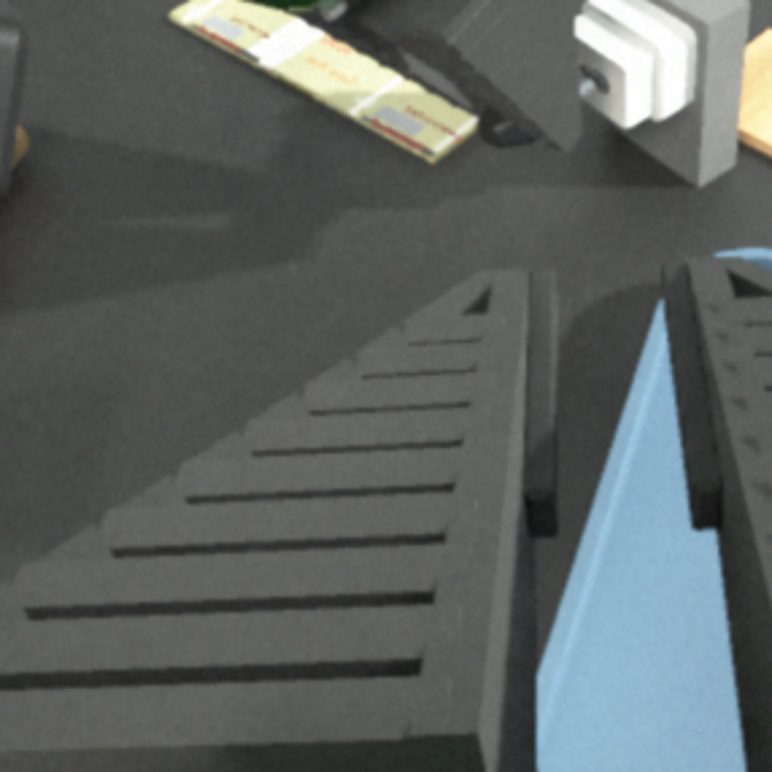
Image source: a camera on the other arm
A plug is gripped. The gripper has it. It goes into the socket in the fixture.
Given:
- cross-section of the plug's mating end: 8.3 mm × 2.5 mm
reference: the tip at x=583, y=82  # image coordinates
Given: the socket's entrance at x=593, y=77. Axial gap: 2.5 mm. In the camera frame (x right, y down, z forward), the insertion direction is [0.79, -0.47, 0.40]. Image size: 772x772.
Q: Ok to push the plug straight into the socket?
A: No. Twist the plug 21° clockwise, as seen from its rear end. Then push it straight in.
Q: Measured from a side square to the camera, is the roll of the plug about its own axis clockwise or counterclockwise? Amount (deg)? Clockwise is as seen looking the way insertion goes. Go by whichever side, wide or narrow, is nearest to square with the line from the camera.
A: Can't tell exactly from this view: probably between 39° clockwise and 8° clockwise. A closer look or another angle would help.
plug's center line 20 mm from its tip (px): x=505, y=125
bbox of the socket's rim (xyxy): [579, 64, 606, 89]
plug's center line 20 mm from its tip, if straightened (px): x=505, y=124
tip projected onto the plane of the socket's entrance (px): x=593, y=77
